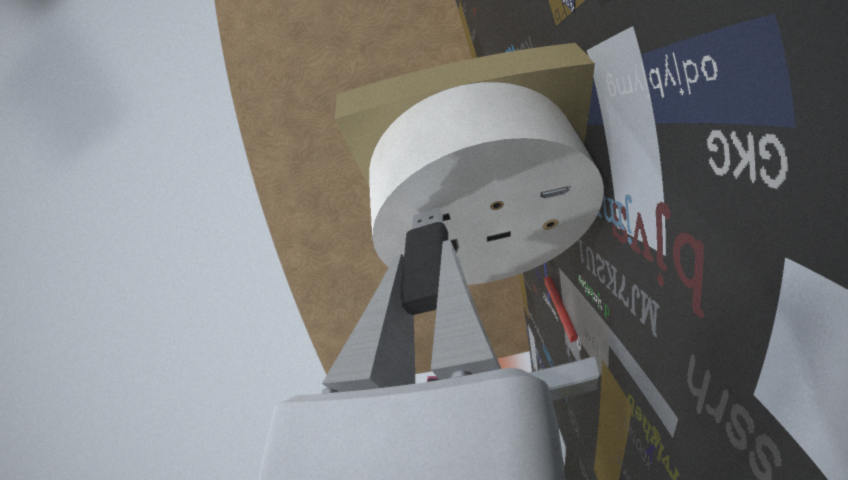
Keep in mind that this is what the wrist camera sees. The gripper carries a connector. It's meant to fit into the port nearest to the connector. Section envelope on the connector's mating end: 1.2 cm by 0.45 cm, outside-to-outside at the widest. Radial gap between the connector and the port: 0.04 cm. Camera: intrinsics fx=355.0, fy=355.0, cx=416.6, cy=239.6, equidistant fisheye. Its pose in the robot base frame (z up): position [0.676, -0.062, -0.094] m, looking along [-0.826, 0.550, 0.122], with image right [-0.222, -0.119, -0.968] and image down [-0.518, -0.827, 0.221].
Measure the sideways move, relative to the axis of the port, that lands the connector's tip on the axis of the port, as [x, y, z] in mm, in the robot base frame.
[-8.5, 0.0, -2.7]

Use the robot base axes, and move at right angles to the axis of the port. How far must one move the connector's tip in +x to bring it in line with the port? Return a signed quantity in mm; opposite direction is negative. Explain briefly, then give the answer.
Move right ≈ 3.4 mm, along [-0.08, 0.00, -1.00]
Move away from the camera ≈ 8.3 mm, along [-1.00, 0.00, 0.08]
x: 3.4 × -0.08 + 8.3 × -1.0 = -8.6 mm
=> -8.6

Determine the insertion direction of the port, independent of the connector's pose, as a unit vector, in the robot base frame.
[0.00, 1.00, 0.00]

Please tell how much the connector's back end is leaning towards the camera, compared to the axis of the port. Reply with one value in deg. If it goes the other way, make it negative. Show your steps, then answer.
If it were straight, the connector would be seen about 53° from end-on
It's seen about 38° from end-on
Its back end leans 53 - 38 = 15° towards the camera, so its tip points away from the camera
=> +15

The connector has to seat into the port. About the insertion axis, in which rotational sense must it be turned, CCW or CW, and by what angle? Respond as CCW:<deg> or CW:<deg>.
CW:10

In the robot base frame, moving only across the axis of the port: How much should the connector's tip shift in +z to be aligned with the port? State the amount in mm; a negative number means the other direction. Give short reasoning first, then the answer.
Move right ≈ 3.4 mm, along [-0.08, 0.00, -1.00]
Move away from the camera ≈ 8.3 mm, along [-1.00, 0.00, 0.08]
z: 3.4 × -1.0 + 8.3 × 0.08 = -2.7 mm
=> -2.7

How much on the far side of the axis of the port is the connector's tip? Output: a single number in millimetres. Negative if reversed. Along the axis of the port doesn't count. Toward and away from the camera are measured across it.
-8.3

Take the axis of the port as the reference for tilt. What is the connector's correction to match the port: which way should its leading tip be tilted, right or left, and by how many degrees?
Left, 7 degrees

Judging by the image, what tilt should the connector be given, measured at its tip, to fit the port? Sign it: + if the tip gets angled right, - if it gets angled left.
-7°

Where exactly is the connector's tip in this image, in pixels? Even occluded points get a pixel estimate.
[427, 214]

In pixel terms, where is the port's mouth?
[436, 219]

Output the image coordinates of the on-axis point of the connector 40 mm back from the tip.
[425, 285]

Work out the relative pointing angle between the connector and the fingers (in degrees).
0°

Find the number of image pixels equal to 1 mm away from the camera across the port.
1.3

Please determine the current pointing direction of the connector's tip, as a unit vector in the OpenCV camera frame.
[0.04, -0.66, 0.75]

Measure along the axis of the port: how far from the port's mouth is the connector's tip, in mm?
2.9 mm

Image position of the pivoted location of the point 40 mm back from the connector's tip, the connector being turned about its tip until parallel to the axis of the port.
[442, 300]

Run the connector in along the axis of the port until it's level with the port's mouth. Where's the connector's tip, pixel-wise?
[426, 209]
